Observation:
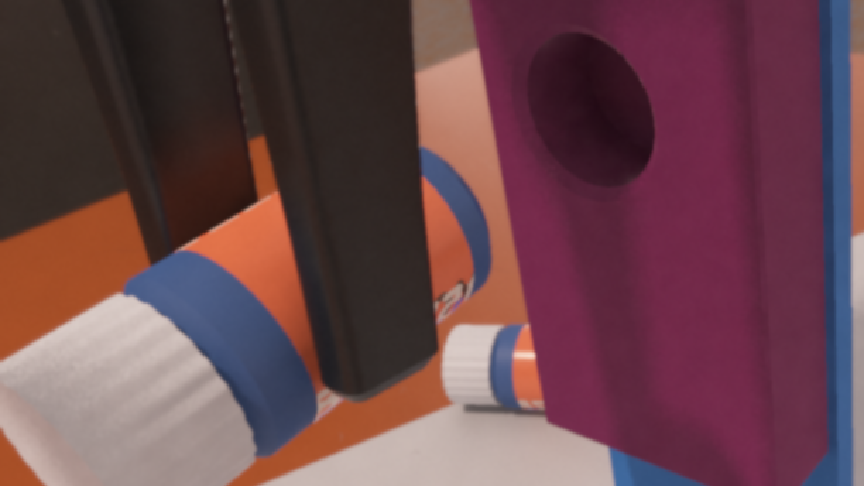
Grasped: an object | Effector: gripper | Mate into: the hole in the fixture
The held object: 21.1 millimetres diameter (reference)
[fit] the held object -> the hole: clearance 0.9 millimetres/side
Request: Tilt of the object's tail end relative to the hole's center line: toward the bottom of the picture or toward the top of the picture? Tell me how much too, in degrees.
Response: 5 degrees down
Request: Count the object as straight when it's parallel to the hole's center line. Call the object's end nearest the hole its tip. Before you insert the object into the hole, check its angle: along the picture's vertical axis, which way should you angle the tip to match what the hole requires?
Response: Down
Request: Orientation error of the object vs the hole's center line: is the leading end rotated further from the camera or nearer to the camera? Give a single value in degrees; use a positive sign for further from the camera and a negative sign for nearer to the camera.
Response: -3
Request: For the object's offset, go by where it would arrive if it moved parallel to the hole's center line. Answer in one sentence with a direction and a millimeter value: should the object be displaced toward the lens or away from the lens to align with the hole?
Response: It should be displaced 2.5 mm away from the lens.
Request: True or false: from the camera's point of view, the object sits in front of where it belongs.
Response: True
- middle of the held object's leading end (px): [434, 208]
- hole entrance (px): [581, 116]
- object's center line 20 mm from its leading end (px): [295, 304]
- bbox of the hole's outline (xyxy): [519, 35, 648, 191]
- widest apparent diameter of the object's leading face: 149 px
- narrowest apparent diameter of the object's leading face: 78 px
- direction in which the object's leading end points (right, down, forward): [0.55, -0.52, 0.66]
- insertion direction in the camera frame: [0.56, -0.43, 0.71]
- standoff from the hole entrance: 30.7 mm
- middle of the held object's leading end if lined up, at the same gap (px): [416, 203]
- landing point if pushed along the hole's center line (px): [598, 119]
